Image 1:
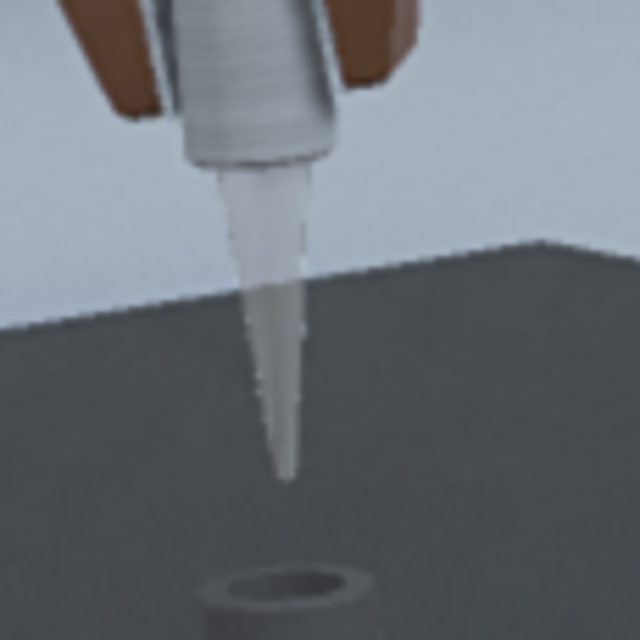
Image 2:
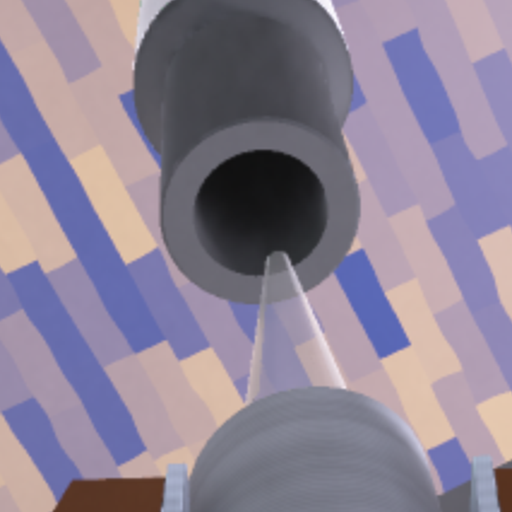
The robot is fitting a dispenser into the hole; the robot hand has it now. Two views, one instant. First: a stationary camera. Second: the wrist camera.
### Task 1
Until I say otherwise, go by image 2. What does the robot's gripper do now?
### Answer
It's lined up and straight, so push it straight in.
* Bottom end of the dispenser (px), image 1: (286,478)
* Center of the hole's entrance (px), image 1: (285,585)
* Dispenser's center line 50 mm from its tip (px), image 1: (253,48)
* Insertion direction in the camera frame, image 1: [0.09, 0.97, 0.21]
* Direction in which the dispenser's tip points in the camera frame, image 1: [0.10, 0.97, 0.22]
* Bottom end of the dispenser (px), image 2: (277,261)
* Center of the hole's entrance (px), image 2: (261,213)
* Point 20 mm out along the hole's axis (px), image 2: (272,301)
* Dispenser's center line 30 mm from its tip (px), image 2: (301,433)
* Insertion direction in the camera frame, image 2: [-0.14, -0.23, 0.96]
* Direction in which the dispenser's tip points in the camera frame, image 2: [-0.14, -0.24, 0.96]
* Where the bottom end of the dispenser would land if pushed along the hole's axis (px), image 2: (269,208)
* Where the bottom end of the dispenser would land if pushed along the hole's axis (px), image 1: (294,584)
